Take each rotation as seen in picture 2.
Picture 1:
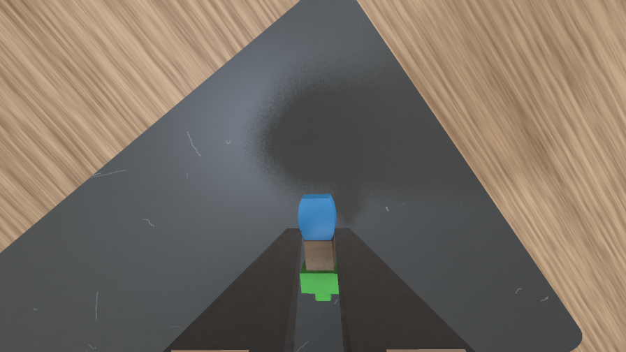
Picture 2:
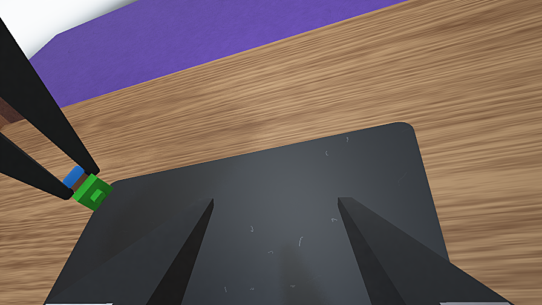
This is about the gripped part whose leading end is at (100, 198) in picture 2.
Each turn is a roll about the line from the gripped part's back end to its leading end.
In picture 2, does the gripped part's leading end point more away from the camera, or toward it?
toward
